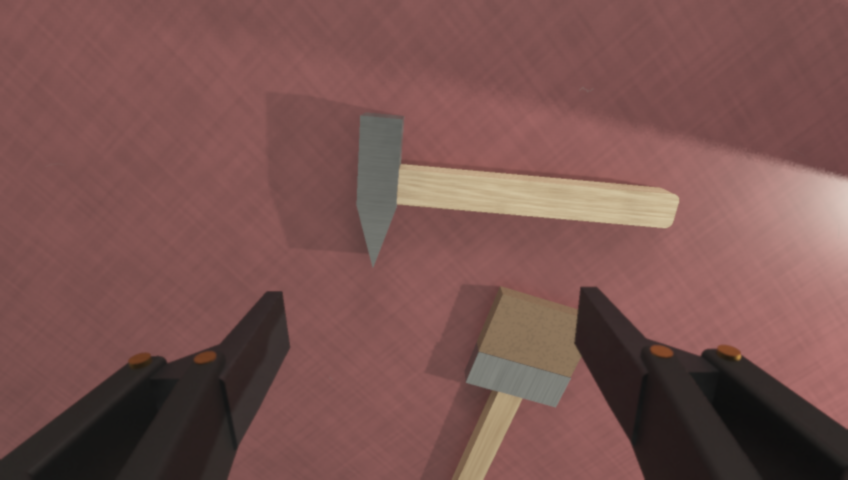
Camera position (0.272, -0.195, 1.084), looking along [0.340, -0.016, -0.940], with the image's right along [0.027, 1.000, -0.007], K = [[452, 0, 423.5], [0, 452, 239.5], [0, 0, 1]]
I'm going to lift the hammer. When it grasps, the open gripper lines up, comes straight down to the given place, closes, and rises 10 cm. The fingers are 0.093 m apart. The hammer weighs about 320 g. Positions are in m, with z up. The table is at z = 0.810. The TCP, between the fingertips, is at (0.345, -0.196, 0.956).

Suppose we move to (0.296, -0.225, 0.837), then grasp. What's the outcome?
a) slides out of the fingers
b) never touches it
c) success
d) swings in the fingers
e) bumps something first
b

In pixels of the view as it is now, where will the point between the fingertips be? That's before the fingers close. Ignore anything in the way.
(372, 124)
